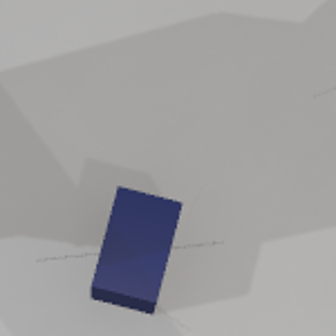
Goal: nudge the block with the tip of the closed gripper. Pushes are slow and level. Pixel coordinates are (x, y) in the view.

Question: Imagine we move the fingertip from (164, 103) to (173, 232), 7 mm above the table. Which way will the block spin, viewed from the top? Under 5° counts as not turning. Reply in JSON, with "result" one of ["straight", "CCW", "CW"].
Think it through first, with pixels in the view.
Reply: In the view, it goes mostly down.
The center of mass is at (135, 251).
The push's line passes right of the center of mass.
Pushing down, right of the center of mass, turns it clockwise.
Answer: {"result": "CW"}
